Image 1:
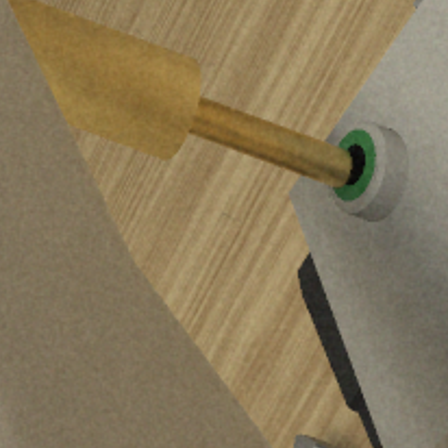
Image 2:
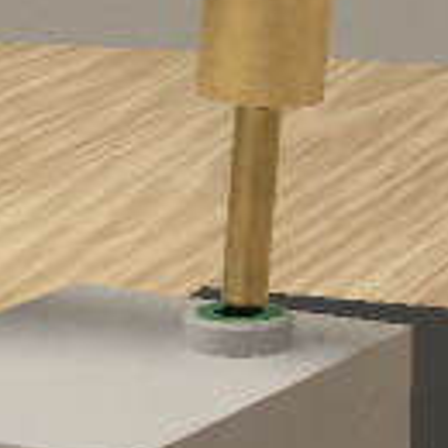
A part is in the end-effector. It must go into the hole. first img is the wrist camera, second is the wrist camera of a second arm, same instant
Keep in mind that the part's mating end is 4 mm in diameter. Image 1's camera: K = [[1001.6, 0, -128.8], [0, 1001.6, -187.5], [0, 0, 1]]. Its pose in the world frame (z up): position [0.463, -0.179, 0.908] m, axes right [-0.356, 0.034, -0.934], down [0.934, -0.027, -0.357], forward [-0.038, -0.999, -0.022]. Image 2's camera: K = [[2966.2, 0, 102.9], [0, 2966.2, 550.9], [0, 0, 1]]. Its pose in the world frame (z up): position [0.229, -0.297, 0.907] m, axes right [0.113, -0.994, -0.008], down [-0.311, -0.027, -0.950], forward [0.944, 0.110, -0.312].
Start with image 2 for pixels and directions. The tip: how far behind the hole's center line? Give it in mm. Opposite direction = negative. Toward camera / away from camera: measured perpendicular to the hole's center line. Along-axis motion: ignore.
0.8
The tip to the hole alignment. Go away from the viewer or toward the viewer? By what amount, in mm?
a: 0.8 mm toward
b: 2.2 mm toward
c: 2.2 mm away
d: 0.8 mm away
a
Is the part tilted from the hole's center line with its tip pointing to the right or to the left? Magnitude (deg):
Left, 4°
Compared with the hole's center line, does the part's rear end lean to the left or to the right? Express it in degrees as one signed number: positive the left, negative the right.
-4
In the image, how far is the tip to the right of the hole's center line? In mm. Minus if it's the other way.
0.4
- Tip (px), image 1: x=346, y=170
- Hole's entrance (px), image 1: x=352, y=164
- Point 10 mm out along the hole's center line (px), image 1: x=261, y=130
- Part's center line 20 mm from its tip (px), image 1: x=159, y=101
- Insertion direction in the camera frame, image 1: [0.93, 0.36, 0.02]
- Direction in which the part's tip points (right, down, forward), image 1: [0.94, 0.34, -0.04]
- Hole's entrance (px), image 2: x=239, y=312
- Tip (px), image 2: x=243, y=307
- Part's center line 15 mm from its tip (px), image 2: x=256, y=132
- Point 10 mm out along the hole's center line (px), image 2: x=239, y=196
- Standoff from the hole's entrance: 0.2 mm
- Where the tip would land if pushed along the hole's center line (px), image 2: x=243, y=310
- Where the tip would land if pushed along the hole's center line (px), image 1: x=348, y=171
